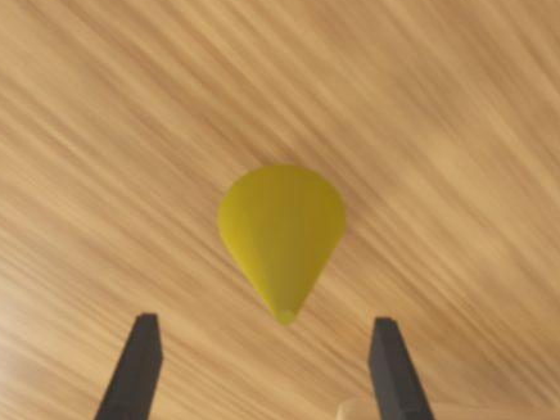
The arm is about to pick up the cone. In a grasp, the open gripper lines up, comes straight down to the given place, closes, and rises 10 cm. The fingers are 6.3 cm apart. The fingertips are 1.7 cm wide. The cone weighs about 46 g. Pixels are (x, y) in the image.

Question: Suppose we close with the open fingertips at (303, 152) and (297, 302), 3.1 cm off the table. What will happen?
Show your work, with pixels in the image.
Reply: Way in: clear.
The fingers overlap it by 2.7 cm from their tips.
Width at the pads: 2.8 cm
Once gripped, the pads press on it about 25° from head-on.
Weight: about 46 g
Center of mass: (282, 243), 0.5 cm horizontally from the middle of where it's gripped
The pads can hold that.
Answer: It's held firmly, and lifts cleanly.
